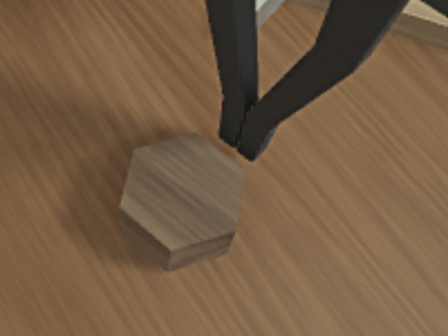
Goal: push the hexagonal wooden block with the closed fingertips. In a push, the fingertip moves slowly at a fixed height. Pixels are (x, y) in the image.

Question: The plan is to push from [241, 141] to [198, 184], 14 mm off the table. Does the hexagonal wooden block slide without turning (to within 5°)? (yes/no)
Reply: yes
